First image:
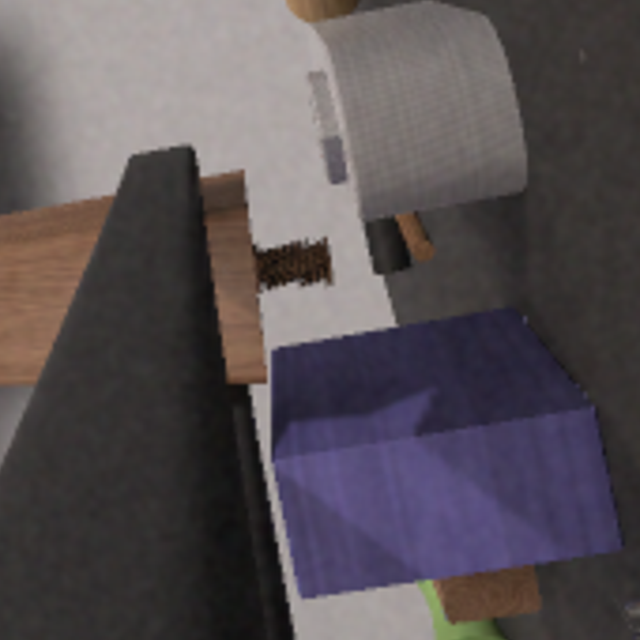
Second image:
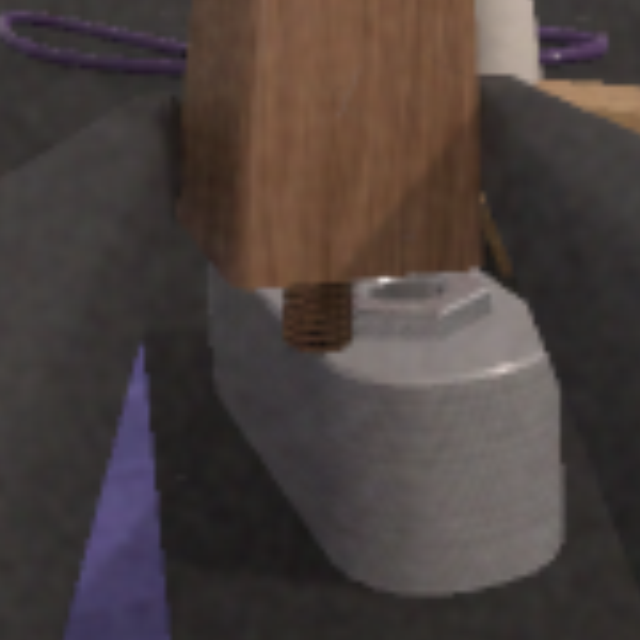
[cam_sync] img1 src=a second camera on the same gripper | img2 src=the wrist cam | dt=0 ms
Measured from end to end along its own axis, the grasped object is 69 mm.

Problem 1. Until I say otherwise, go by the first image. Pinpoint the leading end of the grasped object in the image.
(329, 260)

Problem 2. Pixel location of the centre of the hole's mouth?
(316, 127)

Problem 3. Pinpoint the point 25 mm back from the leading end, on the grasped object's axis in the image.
(171, 277)

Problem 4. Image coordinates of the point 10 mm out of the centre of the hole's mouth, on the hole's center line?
(260, 138)

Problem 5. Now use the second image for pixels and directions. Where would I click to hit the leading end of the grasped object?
(316, 340)

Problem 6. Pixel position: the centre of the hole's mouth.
(406, 285)

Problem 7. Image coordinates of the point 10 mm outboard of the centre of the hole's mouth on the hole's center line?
(402, 208)

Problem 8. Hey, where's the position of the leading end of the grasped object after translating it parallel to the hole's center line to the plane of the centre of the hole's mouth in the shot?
(318, 362)

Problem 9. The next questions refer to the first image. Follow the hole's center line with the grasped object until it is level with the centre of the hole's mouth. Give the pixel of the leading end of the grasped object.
(345, 257)

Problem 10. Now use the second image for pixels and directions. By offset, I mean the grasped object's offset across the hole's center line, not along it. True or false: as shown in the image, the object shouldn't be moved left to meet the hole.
True

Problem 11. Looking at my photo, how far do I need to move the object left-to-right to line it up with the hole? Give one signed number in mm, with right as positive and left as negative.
+10.6 mm

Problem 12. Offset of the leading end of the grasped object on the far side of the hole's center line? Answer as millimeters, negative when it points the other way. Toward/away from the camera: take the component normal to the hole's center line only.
-22.8

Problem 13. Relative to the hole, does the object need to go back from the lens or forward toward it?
Back from the lens, 22.8 mm.

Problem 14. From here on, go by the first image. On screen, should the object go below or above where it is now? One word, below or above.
above

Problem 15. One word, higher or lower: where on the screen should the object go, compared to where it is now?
higher
